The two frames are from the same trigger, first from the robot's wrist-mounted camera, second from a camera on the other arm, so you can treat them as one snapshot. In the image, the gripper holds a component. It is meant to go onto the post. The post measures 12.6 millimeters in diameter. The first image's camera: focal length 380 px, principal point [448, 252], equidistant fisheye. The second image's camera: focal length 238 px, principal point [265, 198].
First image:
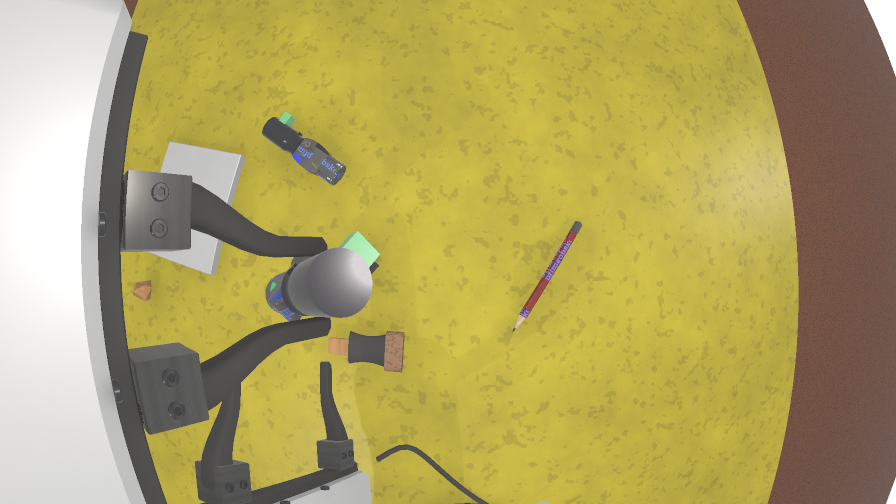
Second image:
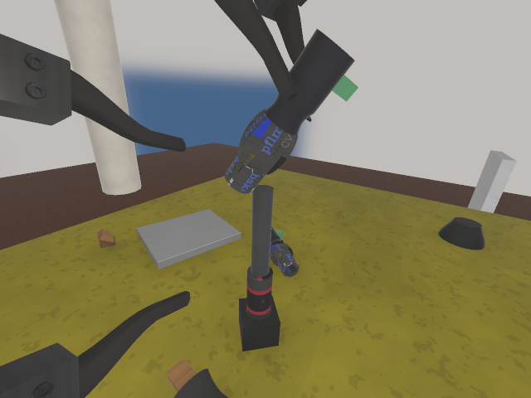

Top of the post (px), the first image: [303, 266]
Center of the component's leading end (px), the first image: [284, 294]
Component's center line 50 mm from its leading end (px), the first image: [313, 288]
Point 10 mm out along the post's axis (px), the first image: [295, 266]
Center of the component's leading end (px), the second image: [239, 182]
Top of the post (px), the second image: [263, 188]
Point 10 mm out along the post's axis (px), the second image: [263, 171]
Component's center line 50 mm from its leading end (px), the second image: [293, 105]
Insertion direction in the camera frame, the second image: [-0.04, 0.92, 0.38]
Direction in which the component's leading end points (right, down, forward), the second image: [-0.54, 0.65, 0.54]
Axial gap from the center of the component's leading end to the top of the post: 5.1 mm
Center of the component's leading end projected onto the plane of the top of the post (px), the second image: [239, 190]
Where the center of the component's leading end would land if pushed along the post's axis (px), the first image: [288, 293]
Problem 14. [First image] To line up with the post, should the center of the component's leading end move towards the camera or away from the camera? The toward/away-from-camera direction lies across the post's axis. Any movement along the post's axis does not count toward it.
Towards
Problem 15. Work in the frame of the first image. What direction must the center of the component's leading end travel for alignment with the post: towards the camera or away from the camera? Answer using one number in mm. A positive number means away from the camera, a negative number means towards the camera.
-8.7
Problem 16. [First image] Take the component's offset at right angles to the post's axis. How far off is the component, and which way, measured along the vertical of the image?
11.8 mm toward the bottom
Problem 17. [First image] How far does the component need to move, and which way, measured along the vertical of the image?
11.8 mm toward the top
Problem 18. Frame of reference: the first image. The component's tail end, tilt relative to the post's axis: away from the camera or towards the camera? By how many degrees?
Towards, 34°
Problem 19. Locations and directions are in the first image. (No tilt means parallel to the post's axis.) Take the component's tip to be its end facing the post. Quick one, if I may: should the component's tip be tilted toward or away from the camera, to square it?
Toward
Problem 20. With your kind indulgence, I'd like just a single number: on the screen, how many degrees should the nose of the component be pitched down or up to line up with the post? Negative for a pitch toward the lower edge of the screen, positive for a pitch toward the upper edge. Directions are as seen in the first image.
+3°
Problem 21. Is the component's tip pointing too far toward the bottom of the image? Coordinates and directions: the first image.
Yes
